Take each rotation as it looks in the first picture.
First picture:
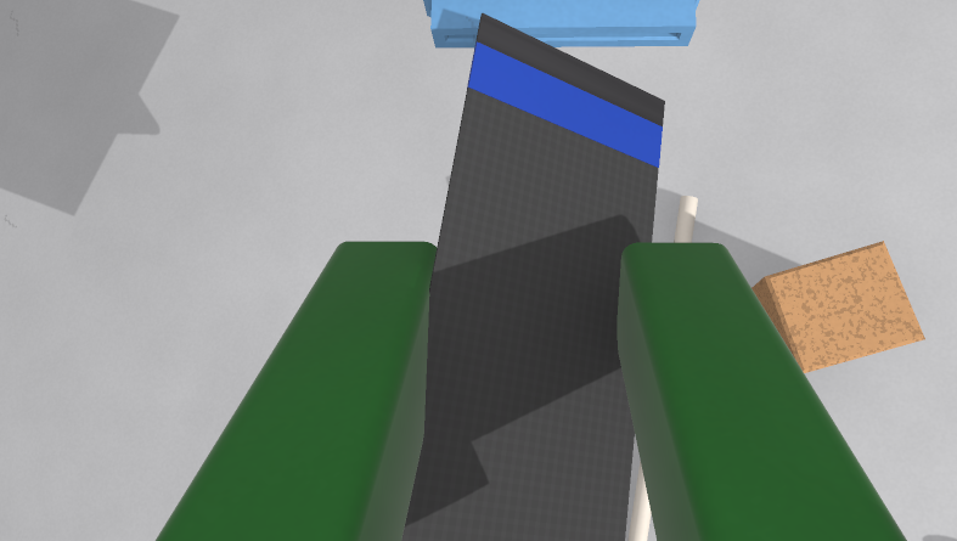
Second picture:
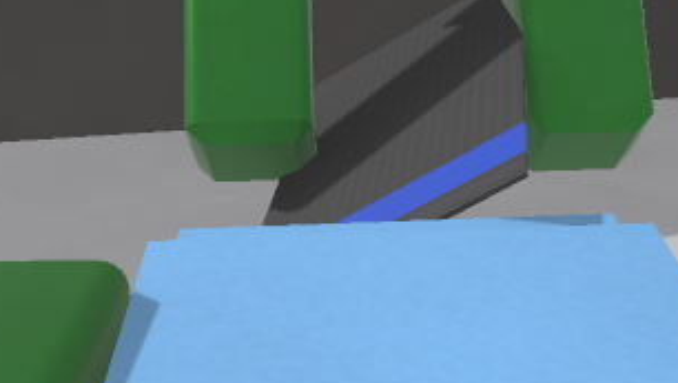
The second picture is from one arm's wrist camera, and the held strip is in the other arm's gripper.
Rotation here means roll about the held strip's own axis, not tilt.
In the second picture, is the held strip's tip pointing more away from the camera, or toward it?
toward
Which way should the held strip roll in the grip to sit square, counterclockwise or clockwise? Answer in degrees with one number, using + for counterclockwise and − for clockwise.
31
